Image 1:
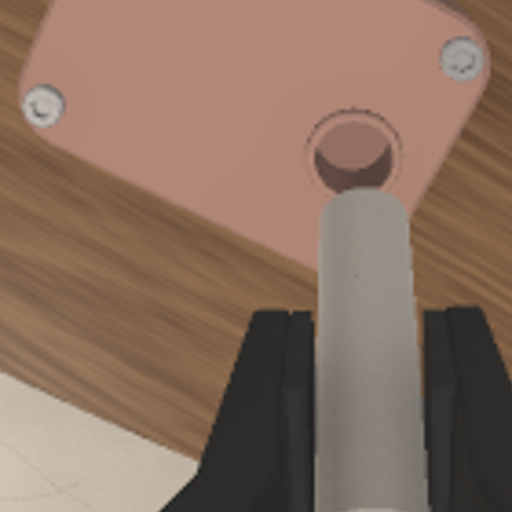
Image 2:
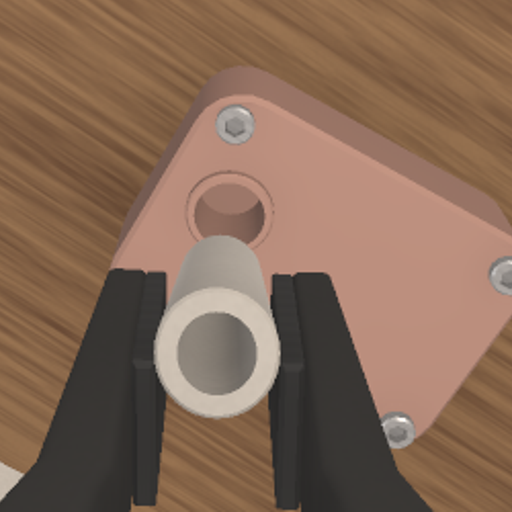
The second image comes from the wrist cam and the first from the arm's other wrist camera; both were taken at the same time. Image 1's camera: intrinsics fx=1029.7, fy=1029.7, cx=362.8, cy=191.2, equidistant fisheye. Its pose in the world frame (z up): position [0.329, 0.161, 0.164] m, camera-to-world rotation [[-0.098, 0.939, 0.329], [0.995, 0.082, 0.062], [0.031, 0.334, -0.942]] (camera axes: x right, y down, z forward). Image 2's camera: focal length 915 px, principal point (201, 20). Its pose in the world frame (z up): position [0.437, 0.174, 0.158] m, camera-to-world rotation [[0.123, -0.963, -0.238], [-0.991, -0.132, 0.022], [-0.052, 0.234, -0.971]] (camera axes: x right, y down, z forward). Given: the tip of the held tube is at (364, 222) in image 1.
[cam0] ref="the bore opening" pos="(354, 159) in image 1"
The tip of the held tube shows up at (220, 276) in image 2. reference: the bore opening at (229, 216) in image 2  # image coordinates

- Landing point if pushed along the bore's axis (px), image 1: (359, 168)
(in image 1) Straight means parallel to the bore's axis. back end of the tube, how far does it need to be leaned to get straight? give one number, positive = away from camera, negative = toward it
-21°
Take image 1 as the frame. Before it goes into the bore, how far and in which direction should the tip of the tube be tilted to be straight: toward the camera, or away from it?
21° away from the camera
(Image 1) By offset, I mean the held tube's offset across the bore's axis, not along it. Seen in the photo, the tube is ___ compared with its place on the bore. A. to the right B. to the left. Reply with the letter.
A
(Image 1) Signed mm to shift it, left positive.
1 mm
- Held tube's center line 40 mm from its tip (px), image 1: (371, 496)
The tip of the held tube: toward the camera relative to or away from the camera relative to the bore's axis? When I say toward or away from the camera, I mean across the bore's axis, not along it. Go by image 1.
Away
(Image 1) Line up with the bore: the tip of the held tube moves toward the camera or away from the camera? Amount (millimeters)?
Toward, 1 mm
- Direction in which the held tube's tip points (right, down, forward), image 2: [0.03, 0.13, 0.99]
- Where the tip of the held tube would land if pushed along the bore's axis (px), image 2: (225, 208)
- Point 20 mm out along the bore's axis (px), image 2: (226, 279)
